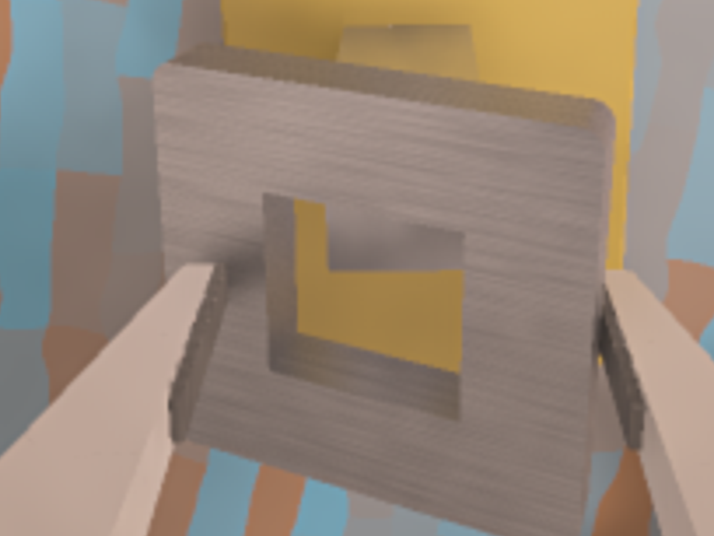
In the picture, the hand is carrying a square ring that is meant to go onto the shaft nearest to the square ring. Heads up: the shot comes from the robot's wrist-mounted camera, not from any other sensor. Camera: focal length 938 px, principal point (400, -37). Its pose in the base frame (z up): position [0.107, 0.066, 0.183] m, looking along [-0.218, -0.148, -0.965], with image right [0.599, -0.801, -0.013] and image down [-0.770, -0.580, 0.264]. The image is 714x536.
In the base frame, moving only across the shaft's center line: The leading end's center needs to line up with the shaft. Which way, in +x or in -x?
+x

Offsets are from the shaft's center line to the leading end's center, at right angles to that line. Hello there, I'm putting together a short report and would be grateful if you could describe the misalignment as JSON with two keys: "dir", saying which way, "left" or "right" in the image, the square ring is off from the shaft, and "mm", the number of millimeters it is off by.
{"dir": "left", "mm": 2.8}

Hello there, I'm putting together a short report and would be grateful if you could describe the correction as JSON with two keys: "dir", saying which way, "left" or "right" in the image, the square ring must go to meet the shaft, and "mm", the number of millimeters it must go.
{"dir": "right", "mm": 2.8}

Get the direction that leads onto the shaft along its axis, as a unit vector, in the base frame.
[0.00, 0.00, -1.00]

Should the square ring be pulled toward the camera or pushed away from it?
pulled

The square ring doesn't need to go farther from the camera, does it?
No, it doesn't.

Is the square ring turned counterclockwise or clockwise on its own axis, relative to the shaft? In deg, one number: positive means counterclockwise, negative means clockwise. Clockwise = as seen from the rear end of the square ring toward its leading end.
-1.1

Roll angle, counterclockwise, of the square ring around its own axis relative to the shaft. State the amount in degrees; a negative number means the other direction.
-1.1

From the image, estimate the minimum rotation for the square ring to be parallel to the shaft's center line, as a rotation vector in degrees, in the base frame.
[16, 11, 0]

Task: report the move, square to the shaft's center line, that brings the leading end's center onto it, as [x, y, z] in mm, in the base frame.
[2.9, -1.4, 0.0]

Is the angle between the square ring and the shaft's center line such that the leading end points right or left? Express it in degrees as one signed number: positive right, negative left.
19.6

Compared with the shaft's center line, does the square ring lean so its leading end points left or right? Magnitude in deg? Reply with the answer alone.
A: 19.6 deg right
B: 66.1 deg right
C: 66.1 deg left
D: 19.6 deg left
A

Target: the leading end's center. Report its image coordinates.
(385, 269)

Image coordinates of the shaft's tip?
(406, 199)

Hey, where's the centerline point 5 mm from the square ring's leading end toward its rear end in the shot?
(372, 288)

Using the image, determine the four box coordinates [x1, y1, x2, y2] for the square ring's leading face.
[188, 39, 618, 507]

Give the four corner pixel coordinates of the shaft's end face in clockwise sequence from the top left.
(322, 125), (488, 124), (486, 270), (328, 271)

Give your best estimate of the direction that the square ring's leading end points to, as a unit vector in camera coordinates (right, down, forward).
[0.35, -0.24, 0.91]

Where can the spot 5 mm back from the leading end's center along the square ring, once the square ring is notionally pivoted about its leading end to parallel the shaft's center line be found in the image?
(384, 290)

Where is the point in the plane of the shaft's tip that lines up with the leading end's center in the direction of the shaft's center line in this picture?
(388, 208)

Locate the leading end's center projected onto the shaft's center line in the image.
(405, 260)
